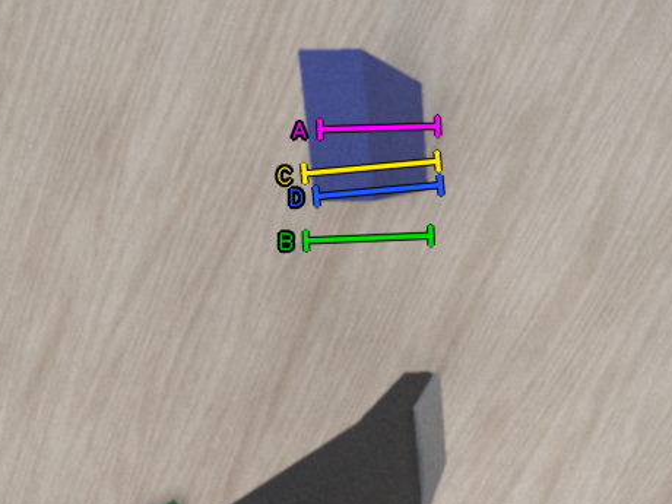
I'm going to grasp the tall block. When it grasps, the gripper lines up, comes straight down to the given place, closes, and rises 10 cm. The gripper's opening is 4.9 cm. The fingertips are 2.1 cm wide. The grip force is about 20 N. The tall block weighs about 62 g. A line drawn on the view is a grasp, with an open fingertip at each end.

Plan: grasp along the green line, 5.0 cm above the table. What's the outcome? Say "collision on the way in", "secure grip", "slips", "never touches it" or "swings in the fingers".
never touches it
